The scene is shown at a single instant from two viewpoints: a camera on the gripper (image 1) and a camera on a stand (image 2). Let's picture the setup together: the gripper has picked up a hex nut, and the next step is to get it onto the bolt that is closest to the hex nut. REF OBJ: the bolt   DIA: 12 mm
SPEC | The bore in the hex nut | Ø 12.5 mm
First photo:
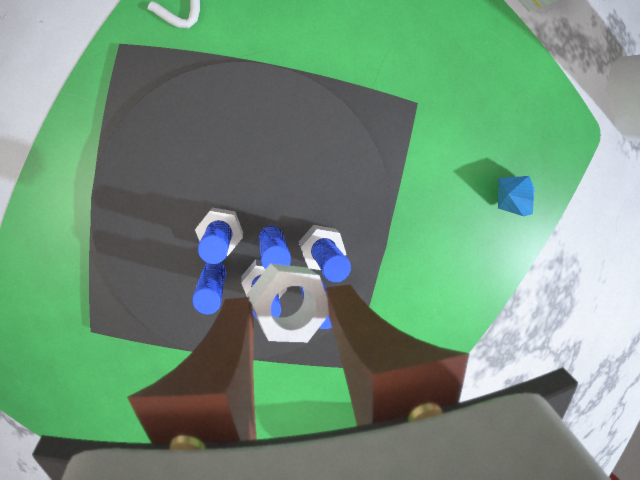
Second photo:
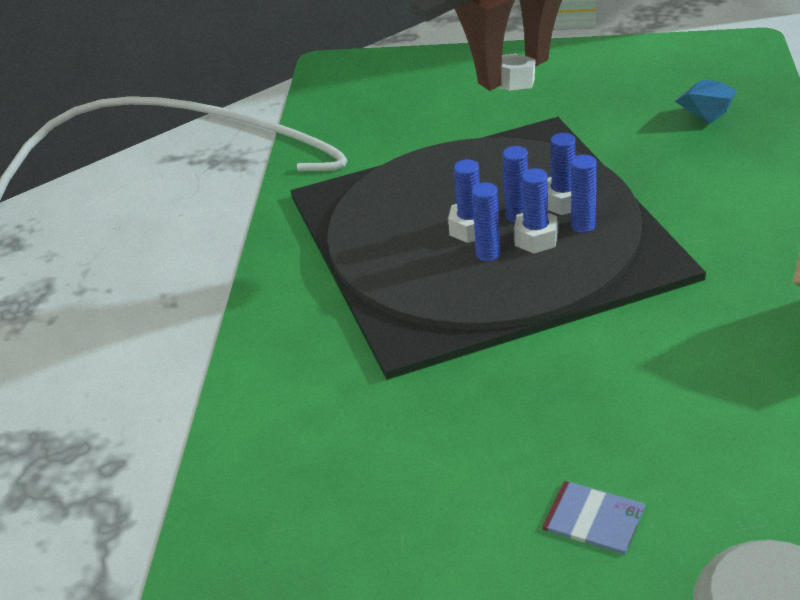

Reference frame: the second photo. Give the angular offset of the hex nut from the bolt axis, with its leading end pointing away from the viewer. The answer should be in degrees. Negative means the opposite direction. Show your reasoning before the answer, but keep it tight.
Leading end at (511, 83)
10 mm back along its center line: (513, 61)
If it were straight, that would be at (511, 63)
The difference has a component of 2.0 px away from the viewer
At about 1.08 px/mm, that's 2.0 / 1.08 = 1.9 mm
Its tail end leans asin(1.9 / 10) = 11° that way, so its leading end points toward the viewer
So: -11
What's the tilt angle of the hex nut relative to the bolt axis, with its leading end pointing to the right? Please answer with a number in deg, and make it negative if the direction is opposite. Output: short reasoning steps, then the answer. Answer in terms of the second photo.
Leading end at (511, 83)
10 mm back along its center line: (513, 61)
If it were straight, that would be at (511, 63)
The difference has a component of 2.1 px to the right
At about 2.25 px/mm, that's 2.1 / 2.25 = 0.9 mm
Its tail end leans asin(0.9 / 10) = 5° that way, so its leading end points to the left
So: -5
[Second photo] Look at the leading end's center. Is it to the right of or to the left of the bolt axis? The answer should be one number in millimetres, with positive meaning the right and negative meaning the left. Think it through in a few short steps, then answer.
Leading end at (511, 83), bolt at (515, 152)
Gap along the axis ≈ 36.9 mm
Pushed straight on, it lands at (514, 152)
Its miss has a component of 0.5 px to the left
Scale that way ≈ 2.13 px/mm
Offset = 0.5 / 2.13 = 0.2 mm
So: -0.2
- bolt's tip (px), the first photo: (276, 259)
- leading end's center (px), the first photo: (283, 297)
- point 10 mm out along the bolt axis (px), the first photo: (277, 268)
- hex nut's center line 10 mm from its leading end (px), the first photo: (293, 308)
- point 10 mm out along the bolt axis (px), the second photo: (514, 134)
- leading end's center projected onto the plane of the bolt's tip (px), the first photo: (275, 259)
